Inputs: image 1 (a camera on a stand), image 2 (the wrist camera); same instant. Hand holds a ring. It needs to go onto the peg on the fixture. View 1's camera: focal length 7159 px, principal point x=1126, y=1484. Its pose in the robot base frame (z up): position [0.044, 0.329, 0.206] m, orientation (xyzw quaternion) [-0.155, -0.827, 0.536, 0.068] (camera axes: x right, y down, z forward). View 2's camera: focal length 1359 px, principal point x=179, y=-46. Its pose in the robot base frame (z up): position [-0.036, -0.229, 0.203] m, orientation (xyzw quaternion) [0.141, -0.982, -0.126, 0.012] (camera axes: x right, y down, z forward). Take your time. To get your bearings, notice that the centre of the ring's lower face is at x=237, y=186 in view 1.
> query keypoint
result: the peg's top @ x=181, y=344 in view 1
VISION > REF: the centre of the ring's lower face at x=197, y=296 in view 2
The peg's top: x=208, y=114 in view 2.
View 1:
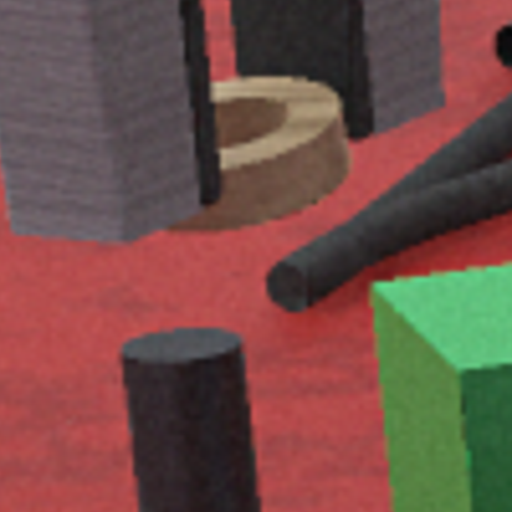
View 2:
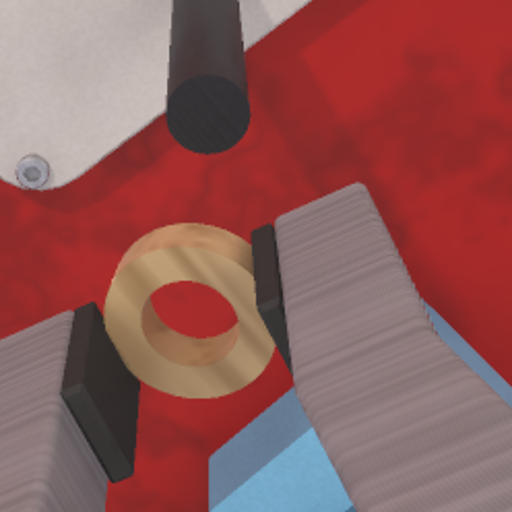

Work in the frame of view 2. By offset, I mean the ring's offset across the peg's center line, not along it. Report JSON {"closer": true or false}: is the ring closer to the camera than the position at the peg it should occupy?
{"closer": false}
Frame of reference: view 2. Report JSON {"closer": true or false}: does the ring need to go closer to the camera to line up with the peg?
{"closer": true}
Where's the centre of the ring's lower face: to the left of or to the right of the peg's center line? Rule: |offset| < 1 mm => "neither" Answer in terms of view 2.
left
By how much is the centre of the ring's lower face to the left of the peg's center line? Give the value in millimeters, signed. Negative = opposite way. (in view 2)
1.3
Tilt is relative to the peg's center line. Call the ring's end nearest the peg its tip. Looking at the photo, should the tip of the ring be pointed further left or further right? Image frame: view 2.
It should be pointed further left.
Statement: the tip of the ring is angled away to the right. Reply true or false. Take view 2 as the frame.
true
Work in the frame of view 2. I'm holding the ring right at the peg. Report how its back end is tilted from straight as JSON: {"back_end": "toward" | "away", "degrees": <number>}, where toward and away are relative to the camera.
{"back_end": "away", "degrees": 4}
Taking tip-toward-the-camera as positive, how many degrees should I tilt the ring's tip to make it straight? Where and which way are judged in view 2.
-4 degrees
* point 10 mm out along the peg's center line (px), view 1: x=166, y=210
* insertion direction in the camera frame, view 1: [0.05, 0.91, 0.42]
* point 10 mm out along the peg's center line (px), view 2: x=208, y=151
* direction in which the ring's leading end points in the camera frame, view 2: [0.16, -0.31, 0.94]
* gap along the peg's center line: 14.3 mm
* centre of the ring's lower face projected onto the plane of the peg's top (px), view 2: x=197, y=231
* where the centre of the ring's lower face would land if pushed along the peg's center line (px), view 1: x=258, y=383
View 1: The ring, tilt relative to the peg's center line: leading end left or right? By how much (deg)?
right, 6°
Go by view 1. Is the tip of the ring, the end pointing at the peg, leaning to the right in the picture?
Yes
